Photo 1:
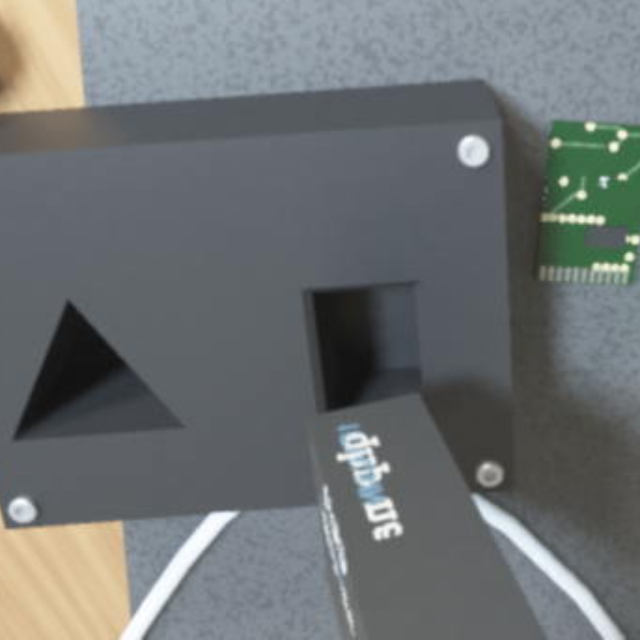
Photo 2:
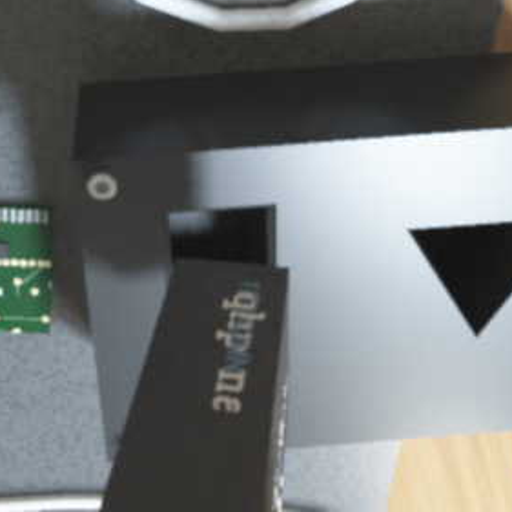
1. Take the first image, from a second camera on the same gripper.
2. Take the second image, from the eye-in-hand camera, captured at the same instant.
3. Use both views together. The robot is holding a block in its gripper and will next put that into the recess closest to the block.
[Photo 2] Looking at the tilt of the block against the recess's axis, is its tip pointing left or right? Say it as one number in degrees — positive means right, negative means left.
15
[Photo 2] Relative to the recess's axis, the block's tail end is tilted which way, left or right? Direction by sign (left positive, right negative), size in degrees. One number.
15
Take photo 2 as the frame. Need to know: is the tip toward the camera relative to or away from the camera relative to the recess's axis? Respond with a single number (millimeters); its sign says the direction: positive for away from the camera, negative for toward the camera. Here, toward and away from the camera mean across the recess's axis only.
-8.1
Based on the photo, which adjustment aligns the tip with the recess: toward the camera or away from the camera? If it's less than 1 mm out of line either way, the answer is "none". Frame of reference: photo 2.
Away
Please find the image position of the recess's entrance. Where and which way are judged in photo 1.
(370, 369)
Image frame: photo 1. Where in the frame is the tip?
(371, 486)
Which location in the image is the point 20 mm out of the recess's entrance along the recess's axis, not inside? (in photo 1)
(366, 428)
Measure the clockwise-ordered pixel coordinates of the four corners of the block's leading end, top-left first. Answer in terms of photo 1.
(306, 416), (417, 391), (430, 548), (327, 576)
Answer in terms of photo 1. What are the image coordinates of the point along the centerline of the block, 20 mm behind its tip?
(400, 565)
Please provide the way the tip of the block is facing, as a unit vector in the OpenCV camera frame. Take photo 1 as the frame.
[-0.29, -0.30, 0.91]
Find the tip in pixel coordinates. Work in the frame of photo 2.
(234, 338)
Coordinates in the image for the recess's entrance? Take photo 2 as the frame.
(221, 283)
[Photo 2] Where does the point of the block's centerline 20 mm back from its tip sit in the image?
(218, 426)
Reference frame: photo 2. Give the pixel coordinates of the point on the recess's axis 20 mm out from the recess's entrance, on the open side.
(233, 350)
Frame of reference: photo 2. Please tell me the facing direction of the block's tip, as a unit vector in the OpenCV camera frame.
[0.21, -0.41, 0.88]
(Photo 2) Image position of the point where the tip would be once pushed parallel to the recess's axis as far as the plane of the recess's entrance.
(218, 251)
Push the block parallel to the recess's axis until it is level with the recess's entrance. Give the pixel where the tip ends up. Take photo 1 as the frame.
(375, 404)
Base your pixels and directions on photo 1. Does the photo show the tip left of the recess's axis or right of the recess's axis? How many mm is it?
Right, 1.5 mm
